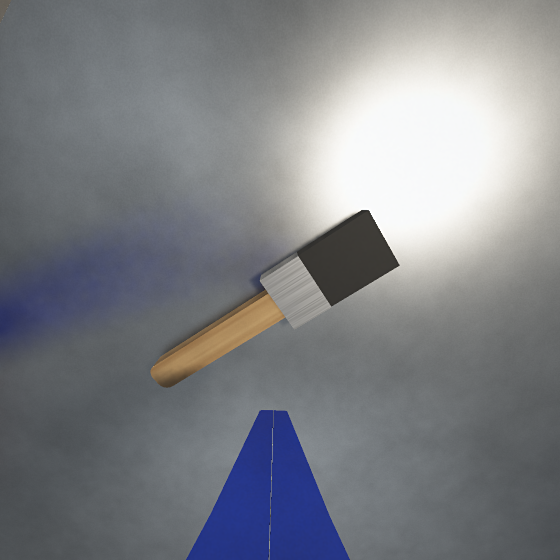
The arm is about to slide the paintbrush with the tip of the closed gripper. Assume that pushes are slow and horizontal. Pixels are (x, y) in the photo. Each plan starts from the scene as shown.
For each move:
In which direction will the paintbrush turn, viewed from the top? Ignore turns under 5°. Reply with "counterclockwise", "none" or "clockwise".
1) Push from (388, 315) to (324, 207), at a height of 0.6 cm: counterclockwise
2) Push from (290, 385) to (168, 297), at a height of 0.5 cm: clockwise
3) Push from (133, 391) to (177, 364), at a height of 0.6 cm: none
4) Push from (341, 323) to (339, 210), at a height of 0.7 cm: counterclockwise
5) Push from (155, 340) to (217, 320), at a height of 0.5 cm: none
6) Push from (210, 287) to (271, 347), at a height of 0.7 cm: counterclockwise
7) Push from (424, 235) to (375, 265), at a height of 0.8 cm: none
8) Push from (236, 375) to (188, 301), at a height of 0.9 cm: clockwise
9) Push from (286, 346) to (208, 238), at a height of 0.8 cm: clockwise
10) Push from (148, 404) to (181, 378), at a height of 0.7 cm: none
